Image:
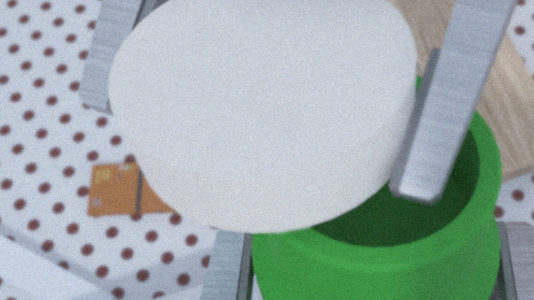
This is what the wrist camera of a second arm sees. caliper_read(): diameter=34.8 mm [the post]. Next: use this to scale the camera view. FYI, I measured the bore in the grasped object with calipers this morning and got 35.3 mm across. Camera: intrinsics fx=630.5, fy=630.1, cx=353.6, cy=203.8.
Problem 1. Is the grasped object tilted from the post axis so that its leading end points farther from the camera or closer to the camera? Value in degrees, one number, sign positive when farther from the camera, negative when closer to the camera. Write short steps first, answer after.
Leading end at (276, 119)
10 mm back along its center line: (264, 65)
If it were straight, that would be at (266, 68)
The difference has a component of 3.9 px farther from the camera
At about 5.63 px/mm, that's 3.9 / 5.63 = 0.7 mm
Its tail end leans asin(0.7 / 10) = 4° that way, so its leading end points closer to the camera
Answer: -4

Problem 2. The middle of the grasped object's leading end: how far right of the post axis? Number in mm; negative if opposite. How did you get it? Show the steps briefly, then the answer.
Leading end at (276, 119), post at (376, 157)
Gap along the axis ≈ 2.1 mm
Pushed straight on, it lands at (277, 129)
Its miss has a component of 95.6 px left
Scale that way ≈ 7.09 px/mm
Offset = 95.6 / 7.09 = 13.5 mm
Answer: -13.5

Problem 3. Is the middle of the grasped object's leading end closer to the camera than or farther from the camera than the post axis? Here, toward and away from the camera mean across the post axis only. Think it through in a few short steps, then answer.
Leading end at (276, 119), post at (376, 157)
Gap along the axis ≈ 2.1 mm
Pushed straight on, it lands at (277, 129)
Its miss has a component of 36.8 px farther from the camera
Scale that way ≈ 5.58 px/mm
Offset = 36.8 / 5.58 = 6.6 mm
Answer: farther

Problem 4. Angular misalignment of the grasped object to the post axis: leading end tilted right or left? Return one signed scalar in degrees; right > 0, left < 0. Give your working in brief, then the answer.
Leading end at (276, 119)
10 mm back along its center line: (264, 65)
If it were straight, that would be at (266, 68)
The difference has a component of 2.0 px left
At about 7.85 px/mm, that's 2.0 / 7.85 = 0.3 mm
Its tail end leans asin(0.3 / 10) = 2° that way, so its leading end points right
Answer: 2
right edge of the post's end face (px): (495, 146)
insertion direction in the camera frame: [0.02, 0.54, 0.84]
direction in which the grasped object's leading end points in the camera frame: [0.05, 0.59, 0.80]
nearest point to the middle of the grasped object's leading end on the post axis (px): (376, 148)
